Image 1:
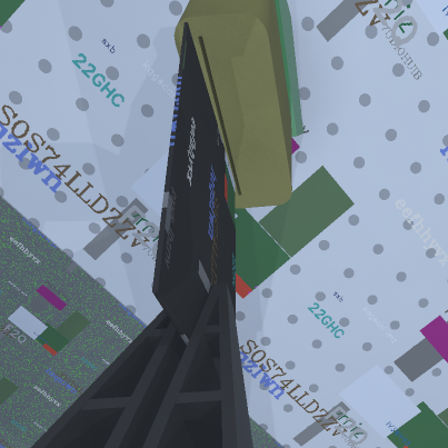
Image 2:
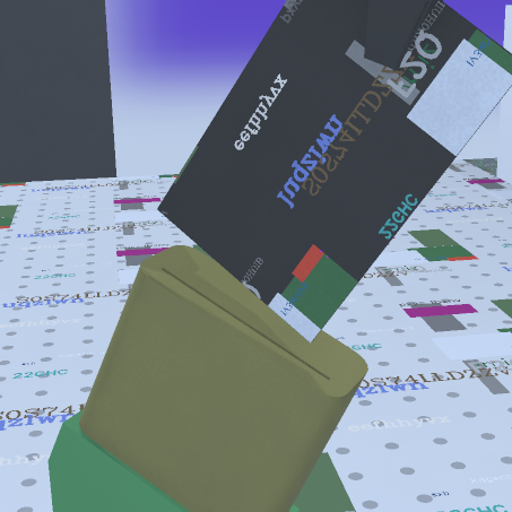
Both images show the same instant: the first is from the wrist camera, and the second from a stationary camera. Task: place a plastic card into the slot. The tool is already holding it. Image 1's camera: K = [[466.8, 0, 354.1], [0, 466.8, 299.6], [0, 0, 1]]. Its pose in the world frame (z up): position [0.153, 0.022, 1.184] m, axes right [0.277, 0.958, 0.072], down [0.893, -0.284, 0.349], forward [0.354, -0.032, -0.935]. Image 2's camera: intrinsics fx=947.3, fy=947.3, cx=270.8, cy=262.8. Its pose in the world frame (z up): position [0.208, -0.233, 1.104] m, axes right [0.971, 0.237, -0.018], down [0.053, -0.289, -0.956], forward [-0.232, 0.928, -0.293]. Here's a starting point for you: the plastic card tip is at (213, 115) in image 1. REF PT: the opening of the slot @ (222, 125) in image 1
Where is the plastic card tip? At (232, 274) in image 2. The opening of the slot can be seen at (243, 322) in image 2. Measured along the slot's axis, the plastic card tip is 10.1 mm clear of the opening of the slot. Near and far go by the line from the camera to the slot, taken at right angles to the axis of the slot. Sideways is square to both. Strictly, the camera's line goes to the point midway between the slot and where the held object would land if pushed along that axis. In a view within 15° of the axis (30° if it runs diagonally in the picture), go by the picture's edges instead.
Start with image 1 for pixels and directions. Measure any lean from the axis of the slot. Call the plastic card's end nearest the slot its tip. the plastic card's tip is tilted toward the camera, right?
yes

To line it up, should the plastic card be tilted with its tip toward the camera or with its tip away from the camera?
Tilt it 7° with its tip away from the camera.

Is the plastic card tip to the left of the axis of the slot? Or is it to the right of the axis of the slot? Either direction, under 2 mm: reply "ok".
left

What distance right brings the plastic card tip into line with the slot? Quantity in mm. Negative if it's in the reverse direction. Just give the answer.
3

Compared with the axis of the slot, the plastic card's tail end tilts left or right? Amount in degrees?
6° right

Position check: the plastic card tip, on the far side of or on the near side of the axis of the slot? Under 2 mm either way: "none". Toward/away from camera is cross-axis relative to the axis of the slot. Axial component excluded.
near side

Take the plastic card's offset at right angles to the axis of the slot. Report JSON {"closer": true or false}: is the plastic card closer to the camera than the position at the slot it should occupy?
{"closer": true}
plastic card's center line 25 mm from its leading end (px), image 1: (211, 169)
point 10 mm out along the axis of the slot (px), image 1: (219, 140)
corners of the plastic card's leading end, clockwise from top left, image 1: (185, 27), (189, 27), (234, 180), (231, 181)
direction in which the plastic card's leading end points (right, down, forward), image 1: [-0.15, -0.82, 0.56]
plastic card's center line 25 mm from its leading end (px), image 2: (283, 201)
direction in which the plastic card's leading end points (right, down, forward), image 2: [-0.52, 0.73, 0.44]
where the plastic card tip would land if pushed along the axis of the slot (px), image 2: (218, 305)
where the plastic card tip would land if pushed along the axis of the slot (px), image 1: (217, 101)

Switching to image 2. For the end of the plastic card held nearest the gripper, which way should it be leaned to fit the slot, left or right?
left

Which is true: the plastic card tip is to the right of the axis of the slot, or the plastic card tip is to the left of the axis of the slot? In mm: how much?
8 mm left

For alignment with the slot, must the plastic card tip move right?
yes
